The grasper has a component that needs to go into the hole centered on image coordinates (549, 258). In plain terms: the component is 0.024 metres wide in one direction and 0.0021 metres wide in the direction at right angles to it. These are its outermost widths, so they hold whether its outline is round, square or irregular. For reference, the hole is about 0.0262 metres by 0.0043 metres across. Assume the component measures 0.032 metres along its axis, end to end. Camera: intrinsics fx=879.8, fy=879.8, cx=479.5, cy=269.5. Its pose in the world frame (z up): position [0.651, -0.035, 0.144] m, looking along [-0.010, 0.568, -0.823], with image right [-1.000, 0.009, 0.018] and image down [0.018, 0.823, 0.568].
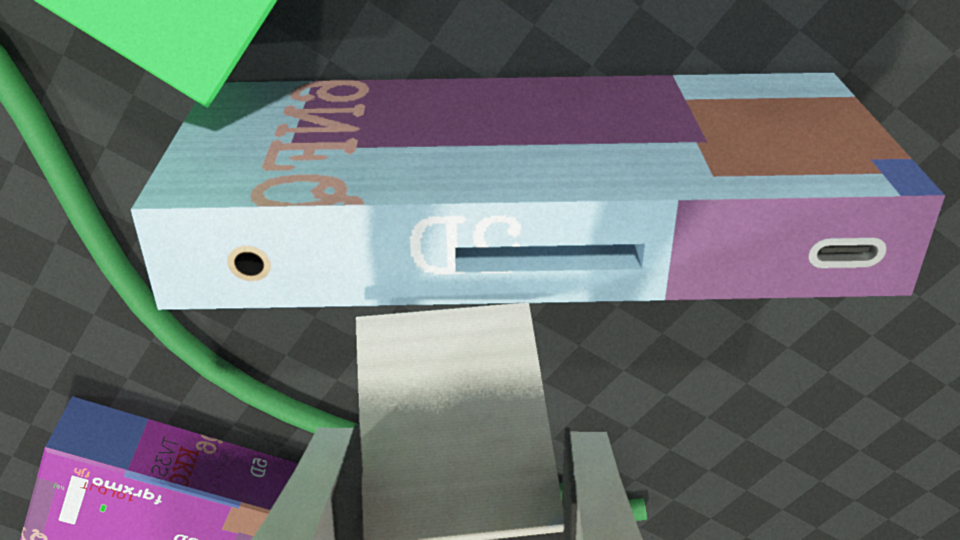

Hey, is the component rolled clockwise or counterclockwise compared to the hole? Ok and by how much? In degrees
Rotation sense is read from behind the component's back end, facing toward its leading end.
0°

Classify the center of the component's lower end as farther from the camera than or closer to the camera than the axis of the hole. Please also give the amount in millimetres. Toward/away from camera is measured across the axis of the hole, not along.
Farther, 6.2 mm

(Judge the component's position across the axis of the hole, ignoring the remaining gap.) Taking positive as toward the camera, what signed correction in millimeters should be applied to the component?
+6.2 mm

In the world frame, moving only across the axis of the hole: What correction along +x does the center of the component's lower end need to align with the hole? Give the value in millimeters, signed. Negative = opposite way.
-14.9

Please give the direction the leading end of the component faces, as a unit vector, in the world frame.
[0.09, -0.35, -0.93]

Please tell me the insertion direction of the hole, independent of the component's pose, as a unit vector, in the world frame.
[0.00, 0.00, -1.00]

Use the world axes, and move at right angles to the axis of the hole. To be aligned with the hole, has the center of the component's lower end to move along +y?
No

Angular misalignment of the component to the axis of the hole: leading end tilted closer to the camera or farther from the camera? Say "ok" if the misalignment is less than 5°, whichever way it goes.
Closer

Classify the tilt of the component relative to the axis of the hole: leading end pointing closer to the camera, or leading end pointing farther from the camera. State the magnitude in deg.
Closer, 21°
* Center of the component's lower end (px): [443, 313]
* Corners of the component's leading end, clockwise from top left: [356, 316], [528, 301], [527, 309], [357, 324]
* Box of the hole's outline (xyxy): [454, 243, 645, 272]
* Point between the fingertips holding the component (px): [462, 488]
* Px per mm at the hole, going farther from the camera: 6.0
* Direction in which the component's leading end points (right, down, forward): [-0.11, -0.81, 0.57]
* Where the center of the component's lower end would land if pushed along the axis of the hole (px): [443, 300]
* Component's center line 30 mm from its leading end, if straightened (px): [438, 476]
